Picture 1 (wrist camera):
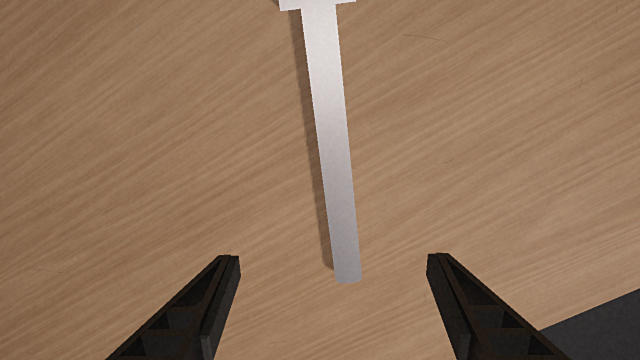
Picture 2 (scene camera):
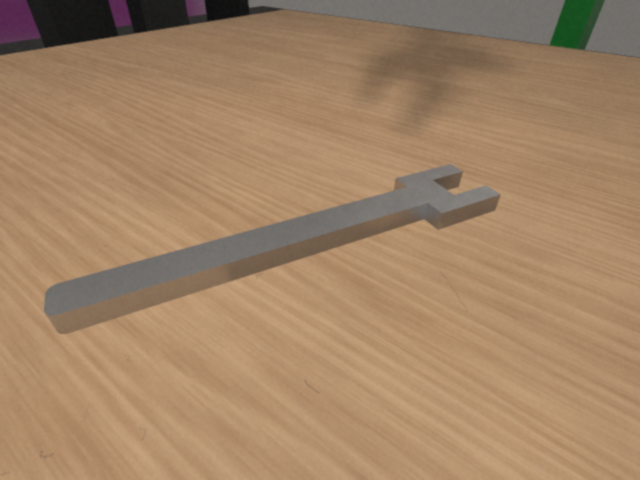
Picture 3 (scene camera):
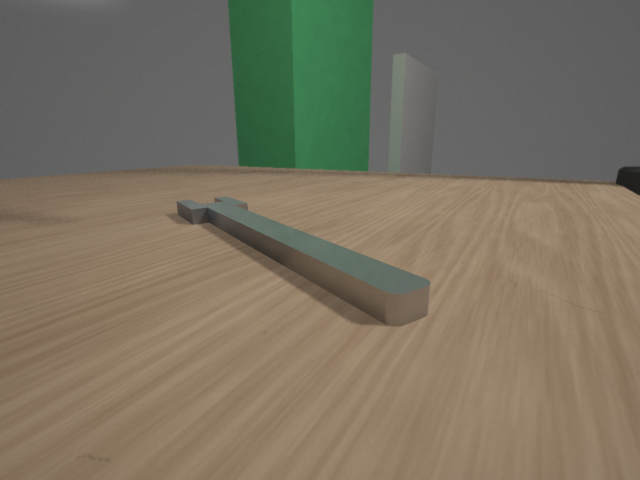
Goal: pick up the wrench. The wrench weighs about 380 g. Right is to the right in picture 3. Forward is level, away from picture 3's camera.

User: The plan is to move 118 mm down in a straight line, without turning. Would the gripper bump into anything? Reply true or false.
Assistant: false
